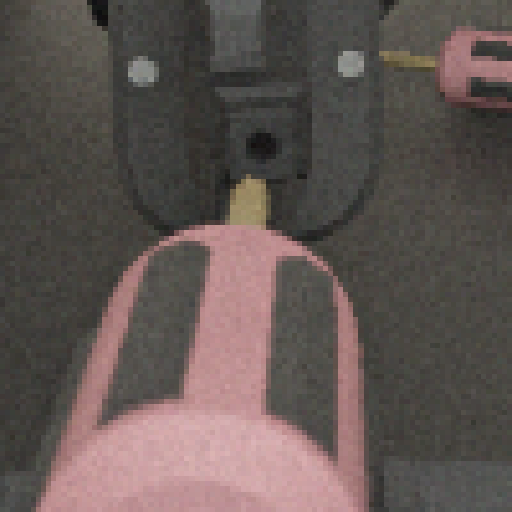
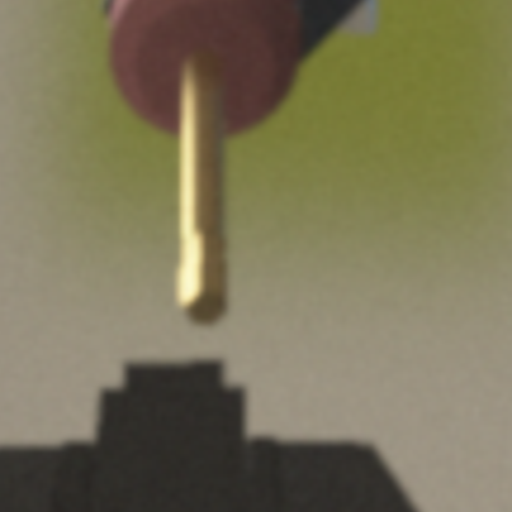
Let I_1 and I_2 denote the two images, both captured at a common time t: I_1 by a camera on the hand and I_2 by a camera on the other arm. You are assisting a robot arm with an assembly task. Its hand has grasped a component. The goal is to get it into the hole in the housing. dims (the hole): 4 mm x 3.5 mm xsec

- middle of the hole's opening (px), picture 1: [261, 146]
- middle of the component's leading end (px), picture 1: [251, 194]
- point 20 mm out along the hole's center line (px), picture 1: [263, 191]
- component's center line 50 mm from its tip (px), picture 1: [230, 344]
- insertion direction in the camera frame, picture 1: [0.00, -0.20, 0.98]
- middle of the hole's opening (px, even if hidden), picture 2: [175, 398]
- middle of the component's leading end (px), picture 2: [205, 310]
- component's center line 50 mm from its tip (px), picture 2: [205, 59]
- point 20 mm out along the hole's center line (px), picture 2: [180, 274]
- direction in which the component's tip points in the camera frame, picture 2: [0.02, 0.42, -0.91]
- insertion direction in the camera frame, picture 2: [0.01, 0.39, -0.92]
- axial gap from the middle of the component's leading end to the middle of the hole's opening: 11.6 mm
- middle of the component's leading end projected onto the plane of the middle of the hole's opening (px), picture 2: [204, 384]
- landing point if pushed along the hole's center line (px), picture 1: [251, 167]
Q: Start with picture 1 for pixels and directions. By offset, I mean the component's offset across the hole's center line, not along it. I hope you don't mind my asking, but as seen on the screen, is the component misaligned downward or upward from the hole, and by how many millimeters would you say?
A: Downward, 2.3 mm
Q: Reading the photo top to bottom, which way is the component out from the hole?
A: Toward the bottom
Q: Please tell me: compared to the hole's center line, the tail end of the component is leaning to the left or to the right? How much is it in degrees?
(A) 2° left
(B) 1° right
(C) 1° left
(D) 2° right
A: A
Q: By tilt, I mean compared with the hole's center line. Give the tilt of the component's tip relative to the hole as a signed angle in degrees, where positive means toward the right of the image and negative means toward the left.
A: +2°
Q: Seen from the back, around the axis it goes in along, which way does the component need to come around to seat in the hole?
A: Clockwise
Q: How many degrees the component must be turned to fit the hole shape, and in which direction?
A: 12° clockwise
